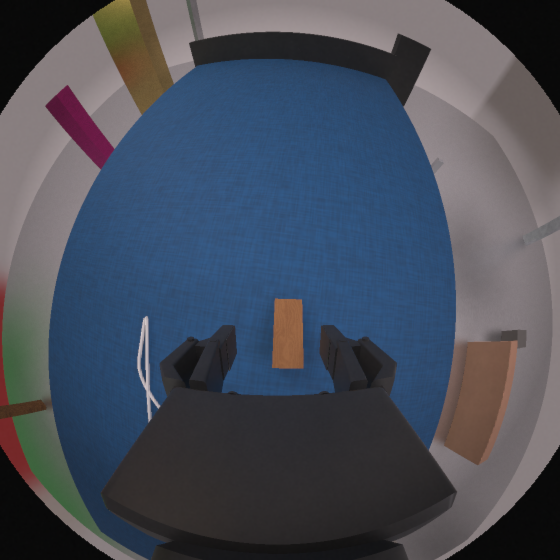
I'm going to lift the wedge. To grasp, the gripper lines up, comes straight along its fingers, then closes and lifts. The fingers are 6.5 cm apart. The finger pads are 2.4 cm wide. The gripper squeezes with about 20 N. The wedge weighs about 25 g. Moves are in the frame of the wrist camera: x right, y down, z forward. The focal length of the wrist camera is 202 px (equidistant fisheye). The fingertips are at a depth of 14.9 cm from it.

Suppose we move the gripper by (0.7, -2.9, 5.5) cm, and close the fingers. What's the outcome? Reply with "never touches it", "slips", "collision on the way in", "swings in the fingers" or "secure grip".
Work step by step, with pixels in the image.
Open fingertips: (253, 296) and (317, 296)
Their height above the table: 3.7 cm
Way in: clear.
Between the pads: nothing. They close 3.1 cm short of it.
Answer: never touches it
